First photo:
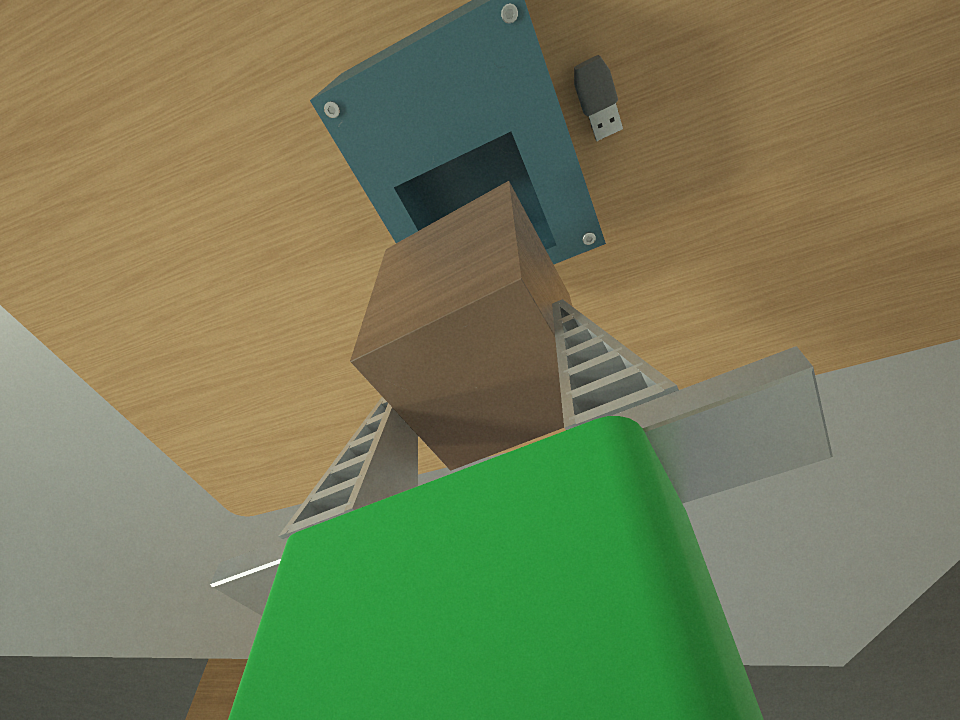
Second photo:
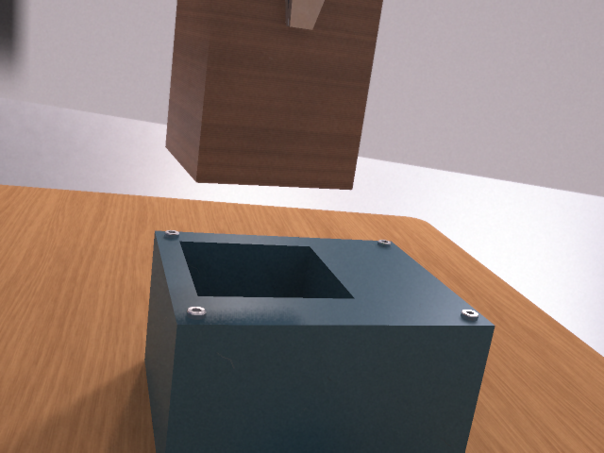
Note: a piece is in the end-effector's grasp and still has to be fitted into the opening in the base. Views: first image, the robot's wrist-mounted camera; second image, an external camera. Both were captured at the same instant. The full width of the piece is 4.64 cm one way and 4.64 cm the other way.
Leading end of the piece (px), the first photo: (480, 272)
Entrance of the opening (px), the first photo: (478, 217)
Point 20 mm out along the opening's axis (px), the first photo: (477, 239)
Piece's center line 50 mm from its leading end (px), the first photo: (480, 362)
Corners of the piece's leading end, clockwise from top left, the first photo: (385, 249), (508, 180), (569, 294), (457, 346)
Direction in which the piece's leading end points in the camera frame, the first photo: [0.00, -0.62, 0.79]
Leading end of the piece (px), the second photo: (253, 167)
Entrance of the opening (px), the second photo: (261, 268)
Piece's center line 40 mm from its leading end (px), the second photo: (269, 34)
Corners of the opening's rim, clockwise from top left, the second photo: (179, 241), (309, 246), (355, 298), (197, 296)
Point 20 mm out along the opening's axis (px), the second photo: (268, 208)
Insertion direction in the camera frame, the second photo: [-0.13, 0.95, 0.27]
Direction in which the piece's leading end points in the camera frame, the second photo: [-0.13, 0.95, 0.27]
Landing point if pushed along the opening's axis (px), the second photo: (241, 265)
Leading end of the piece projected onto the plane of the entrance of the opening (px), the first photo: (480, 232)

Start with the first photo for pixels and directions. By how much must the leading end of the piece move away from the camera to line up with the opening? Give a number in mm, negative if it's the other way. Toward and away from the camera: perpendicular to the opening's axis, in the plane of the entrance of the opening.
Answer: -6.3

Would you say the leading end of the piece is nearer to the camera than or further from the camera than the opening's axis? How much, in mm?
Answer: Further, 6.3 mm

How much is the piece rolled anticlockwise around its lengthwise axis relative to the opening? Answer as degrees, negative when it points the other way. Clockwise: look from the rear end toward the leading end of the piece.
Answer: 5

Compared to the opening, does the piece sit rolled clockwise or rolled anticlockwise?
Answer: Anticlockwise
